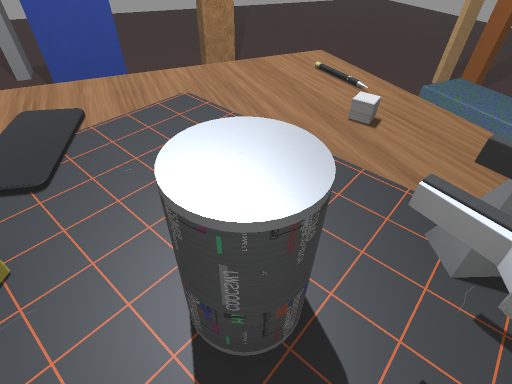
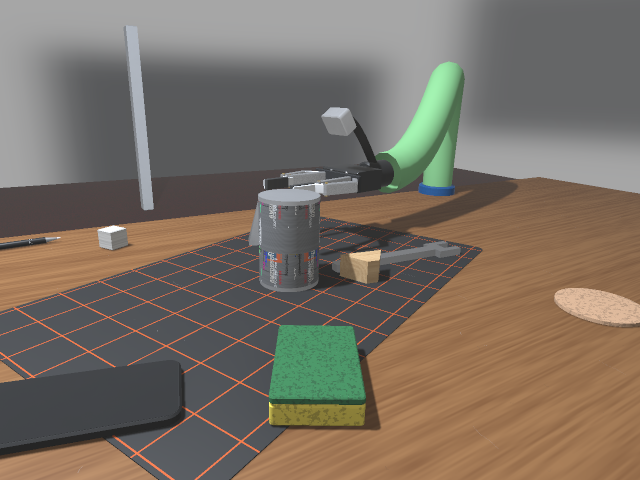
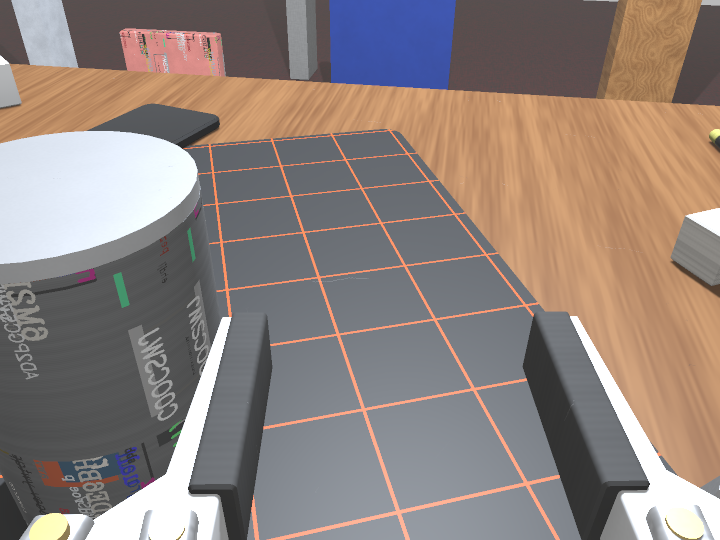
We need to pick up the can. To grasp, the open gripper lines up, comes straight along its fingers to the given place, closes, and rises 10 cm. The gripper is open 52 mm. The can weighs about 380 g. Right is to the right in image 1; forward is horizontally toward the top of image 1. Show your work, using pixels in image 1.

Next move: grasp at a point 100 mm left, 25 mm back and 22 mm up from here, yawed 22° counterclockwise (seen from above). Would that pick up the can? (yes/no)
Open fingertips: (193, 193) and (278, 124)
Their height above the table: 121 mm
Way in: clear.
Between the pads: nothing. They close 5 mm to the side of it.
Answer: no
